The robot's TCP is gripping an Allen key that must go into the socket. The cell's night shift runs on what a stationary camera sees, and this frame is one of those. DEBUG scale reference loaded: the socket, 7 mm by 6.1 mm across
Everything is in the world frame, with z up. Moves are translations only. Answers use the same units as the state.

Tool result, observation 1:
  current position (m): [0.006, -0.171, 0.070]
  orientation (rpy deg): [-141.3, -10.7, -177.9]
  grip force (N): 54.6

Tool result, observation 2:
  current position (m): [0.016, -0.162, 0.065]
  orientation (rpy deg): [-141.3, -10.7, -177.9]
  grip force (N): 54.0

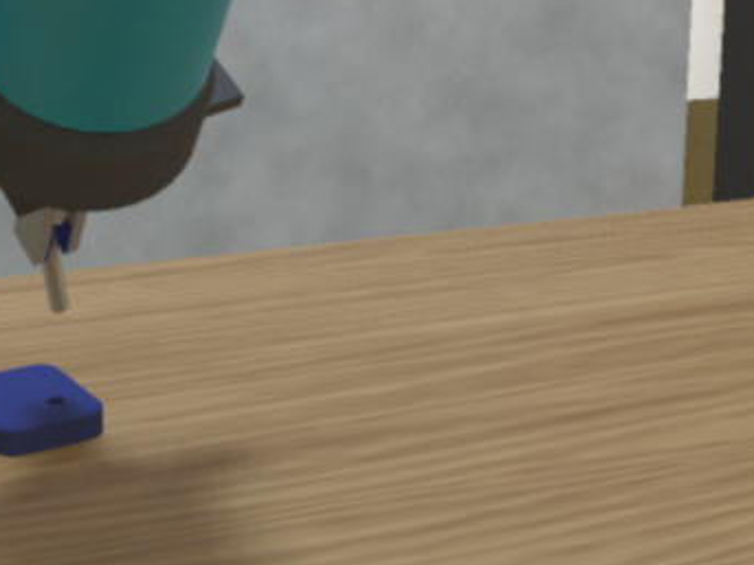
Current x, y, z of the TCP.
[0.016, -0.162, 0.065]
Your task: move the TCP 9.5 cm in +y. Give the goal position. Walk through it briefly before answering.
Now at [0.016, -0.162, 0.065]
Move by [0.000, 0.095, 0.000]
x: 0.016 + 0.000 = 0.016
y: -0.162 + 0.095 = -0.067
z: 0.065 + 0.000 = 0.065
So: [0.016, -0.067, 0.065]
